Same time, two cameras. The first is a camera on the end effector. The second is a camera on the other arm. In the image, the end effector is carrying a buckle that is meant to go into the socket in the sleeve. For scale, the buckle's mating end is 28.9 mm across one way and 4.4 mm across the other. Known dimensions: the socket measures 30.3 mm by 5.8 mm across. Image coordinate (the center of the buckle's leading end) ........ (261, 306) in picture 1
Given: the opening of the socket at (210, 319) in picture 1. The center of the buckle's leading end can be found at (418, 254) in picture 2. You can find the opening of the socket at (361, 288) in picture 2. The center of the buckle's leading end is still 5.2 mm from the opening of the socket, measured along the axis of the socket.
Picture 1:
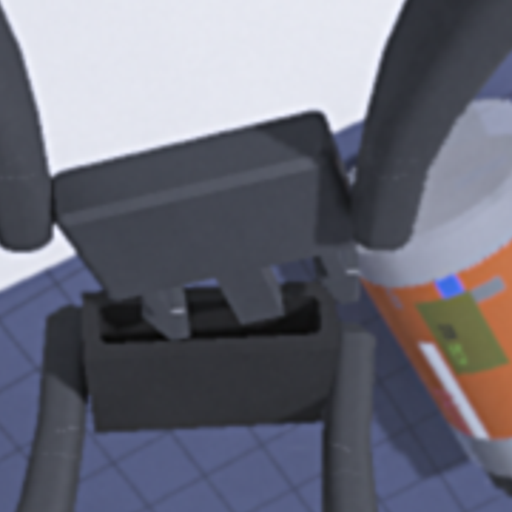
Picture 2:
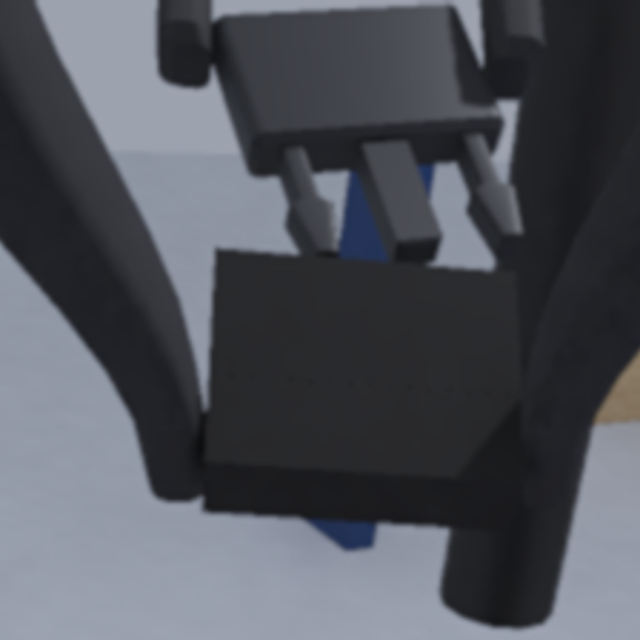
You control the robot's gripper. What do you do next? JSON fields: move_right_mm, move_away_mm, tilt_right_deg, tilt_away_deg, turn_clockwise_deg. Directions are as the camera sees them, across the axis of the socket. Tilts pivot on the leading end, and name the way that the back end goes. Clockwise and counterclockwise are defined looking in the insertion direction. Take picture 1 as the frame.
{"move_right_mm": -6.8, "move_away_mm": -0.2, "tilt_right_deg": 16, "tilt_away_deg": 1, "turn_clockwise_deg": 3}
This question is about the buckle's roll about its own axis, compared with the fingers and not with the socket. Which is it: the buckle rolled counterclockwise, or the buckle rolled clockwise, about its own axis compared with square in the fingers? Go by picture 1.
counterclockwise
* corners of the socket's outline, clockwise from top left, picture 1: (98, 305), (319, 295), (322, 334), (99, 344)
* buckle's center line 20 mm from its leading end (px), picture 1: (224, 238)
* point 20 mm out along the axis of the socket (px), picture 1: (212, 254)
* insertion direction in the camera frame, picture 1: [-0.01, 0.32, 0.95]
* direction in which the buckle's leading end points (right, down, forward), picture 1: [0.26, 0.32, 0.91]
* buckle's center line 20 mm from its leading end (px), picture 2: (372, 131)
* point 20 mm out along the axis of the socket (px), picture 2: (360, 159)
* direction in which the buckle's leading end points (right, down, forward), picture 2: [0.27, 0.87, -0.41]
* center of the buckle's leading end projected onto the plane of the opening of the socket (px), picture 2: (419, 289)
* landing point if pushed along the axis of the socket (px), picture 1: (259, 322)
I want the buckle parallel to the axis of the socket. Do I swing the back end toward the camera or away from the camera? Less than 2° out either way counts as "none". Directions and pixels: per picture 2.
none
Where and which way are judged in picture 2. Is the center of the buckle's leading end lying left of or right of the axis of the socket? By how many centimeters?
0.68 cm right
